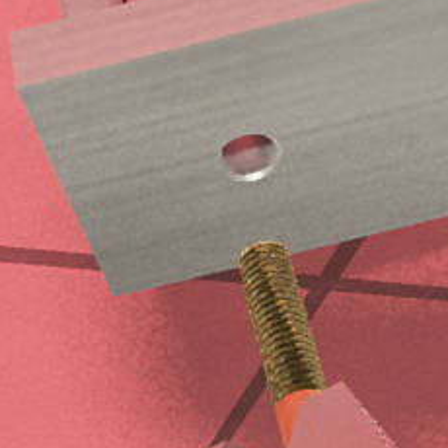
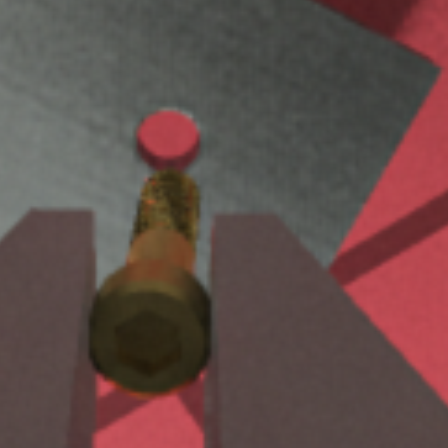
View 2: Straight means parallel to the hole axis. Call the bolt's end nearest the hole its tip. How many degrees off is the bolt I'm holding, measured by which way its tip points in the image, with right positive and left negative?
2°
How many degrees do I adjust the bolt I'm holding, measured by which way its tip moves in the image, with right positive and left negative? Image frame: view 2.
-2°
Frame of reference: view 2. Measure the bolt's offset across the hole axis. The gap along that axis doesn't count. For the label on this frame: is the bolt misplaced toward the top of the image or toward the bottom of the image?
Bottom
